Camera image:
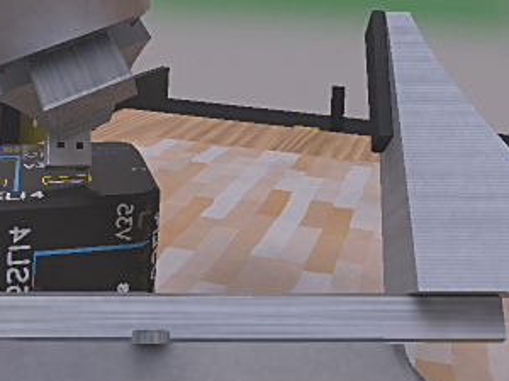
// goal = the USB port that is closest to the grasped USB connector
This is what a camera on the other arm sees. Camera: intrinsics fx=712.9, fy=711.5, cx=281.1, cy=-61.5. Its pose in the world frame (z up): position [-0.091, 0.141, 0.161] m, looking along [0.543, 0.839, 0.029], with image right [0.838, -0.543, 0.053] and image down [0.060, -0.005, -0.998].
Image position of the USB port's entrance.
[66, 179]

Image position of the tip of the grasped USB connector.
[67, 168]

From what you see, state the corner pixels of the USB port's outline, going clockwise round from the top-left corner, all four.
[43, 177], [88, 175], [89, 180], [43, 183]

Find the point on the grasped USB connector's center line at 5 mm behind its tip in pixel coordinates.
[67, 150]

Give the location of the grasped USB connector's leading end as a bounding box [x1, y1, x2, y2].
[42, 165, 91, 171]

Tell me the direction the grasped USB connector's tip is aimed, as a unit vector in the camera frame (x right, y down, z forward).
[0.13, 0.84, -0.53]

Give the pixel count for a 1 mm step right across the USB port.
3.7

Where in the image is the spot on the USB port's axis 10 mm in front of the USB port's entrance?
[68, 143]

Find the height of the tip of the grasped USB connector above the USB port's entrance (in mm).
4.3

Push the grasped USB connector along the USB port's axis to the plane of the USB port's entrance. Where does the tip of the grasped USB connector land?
[66, 183]

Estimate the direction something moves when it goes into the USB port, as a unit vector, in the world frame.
[0.00, 0.00, -1.00]

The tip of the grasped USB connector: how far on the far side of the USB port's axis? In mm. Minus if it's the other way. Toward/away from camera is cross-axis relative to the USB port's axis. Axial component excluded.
-4.0

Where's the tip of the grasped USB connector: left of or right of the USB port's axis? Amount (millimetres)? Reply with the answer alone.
0.1 mm left

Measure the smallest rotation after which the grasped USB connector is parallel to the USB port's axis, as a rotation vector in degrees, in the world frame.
[31, -8, 0]

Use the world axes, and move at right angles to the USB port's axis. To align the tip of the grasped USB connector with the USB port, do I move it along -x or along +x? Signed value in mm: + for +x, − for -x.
1.2

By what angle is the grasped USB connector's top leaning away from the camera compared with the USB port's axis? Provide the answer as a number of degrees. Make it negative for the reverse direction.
32

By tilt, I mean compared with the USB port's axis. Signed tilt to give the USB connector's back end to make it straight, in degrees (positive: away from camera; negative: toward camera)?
-32°

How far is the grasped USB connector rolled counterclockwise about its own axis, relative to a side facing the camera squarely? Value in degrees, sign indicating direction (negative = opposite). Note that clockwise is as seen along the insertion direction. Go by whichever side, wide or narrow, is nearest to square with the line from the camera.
16

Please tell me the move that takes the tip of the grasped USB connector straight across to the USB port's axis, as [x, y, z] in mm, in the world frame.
[1.2, 3.8, 0.0]

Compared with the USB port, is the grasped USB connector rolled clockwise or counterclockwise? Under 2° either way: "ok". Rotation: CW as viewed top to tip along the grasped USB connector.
counterclockwise
